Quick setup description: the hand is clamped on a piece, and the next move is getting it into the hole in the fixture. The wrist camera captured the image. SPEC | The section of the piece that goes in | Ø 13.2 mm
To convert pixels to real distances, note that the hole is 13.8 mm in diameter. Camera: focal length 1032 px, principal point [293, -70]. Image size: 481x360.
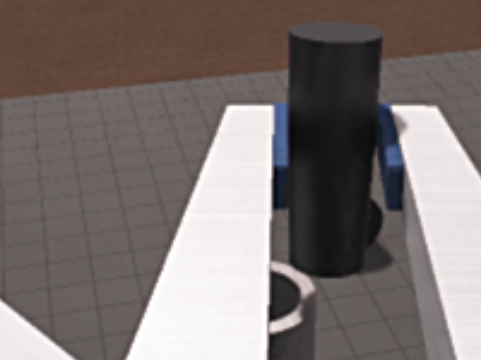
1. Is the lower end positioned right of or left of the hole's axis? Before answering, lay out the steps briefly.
Lower end at [326, 261], hole at [256, 295]
Gap along the axis ≈ 6.0 mm
Pushed straight in, it lands at [325, 295]
Its miss has a component of 68.9 px right
Scale that way ≈ 6.51 px/mm
Offset = 68.9 / 6.51 = 10.6 mm
=> right

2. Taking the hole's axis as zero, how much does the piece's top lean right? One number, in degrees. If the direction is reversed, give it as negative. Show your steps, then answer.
Lower end at [326, 261]
30 mm back along its center line: [334, 69]
If it were straight, that would be at [330, 80]
The difference has a component of 5.2 px right
At about 6.83 px/mm, that's 5.2 / 6.83 = 0.8 mm
Its top leans asin(0.8 / 30) = 2° that way, so its lower end points left
=> +2

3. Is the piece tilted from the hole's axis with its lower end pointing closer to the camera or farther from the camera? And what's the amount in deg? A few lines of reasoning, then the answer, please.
Lower end at [326, 261]
30 mm back along its center line: [334, 69]
If it were straight, that would be at [330, 80]
The difference has a component of 13.5 px farther from the camera
At about 2.8 px/mm, that's 13.5 / 2.8 = 4.8 mm
Its top leans asin(4.8 / 30) = 9° that way, so its lower end points closer to the camera
=> 9° closer
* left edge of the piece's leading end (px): [288, 260]
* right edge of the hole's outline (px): [301, 295]
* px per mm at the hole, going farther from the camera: 4.0
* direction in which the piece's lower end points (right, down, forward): [-0.04, 0.99, 0.12]
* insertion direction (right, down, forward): [-0.01, 0.96, 0.28]
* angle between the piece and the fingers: 99°
